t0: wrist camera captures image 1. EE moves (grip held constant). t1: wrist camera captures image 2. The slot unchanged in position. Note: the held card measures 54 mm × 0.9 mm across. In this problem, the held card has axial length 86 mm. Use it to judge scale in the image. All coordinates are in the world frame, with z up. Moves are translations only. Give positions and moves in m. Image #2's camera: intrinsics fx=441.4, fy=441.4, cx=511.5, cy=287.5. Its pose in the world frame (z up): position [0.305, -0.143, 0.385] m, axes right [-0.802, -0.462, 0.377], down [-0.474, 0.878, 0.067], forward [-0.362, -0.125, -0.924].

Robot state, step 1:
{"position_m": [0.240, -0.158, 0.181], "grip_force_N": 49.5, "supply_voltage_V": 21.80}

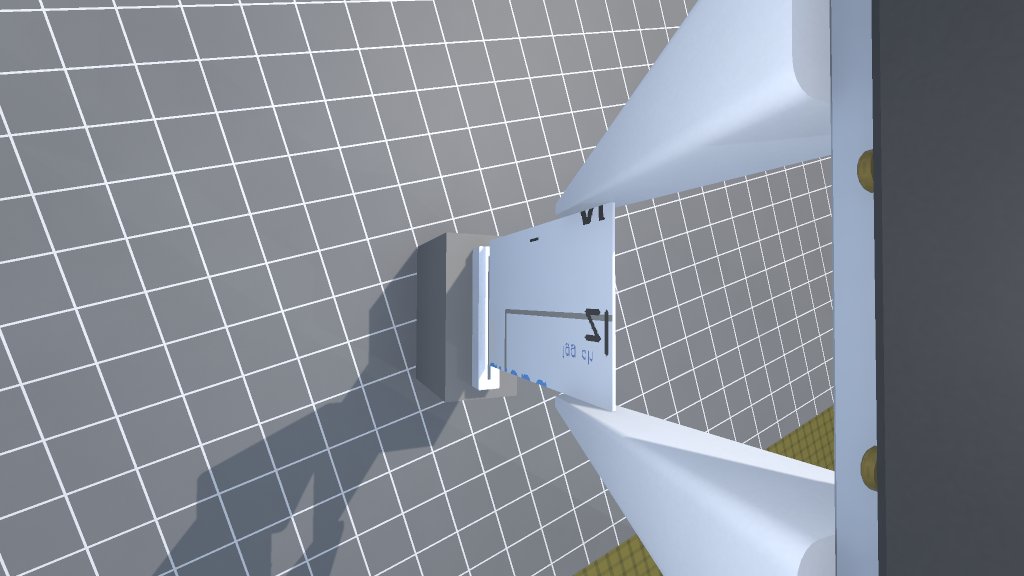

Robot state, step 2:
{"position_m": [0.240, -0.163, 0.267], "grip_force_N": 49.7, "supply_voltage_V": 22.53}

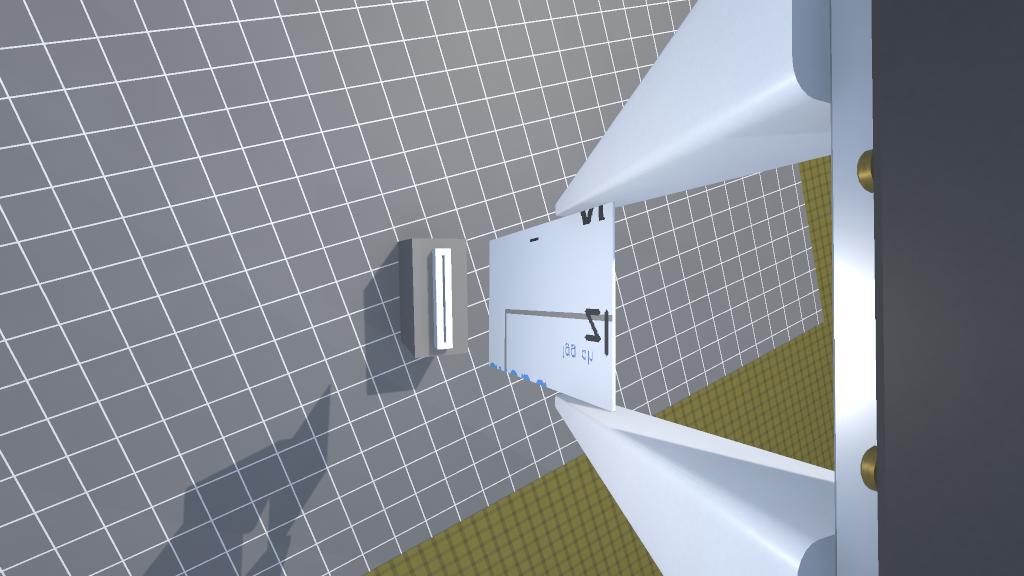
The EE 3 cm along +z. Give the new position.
[0.240, -0.163, 0.297]

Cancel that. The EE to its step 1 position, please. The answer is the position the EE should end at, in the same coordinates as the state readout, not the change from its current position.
[0.240, -0.158, 0.181]
